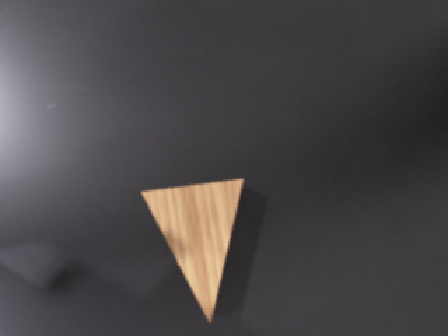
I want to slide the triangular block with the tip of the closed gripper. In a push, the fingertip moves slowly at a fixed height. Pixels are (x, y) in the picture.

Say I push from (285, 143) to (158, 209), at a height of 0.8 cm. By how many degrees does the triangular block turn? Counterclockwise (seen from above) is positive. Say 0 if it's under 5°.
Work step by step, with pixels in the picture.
In the picture, it goes mostly left.
The center of mass is at (199, 232).
The push's line passes above the center of mass.
Pushing left, above the center of mass, turns it counterclockwise.
Answer: 49
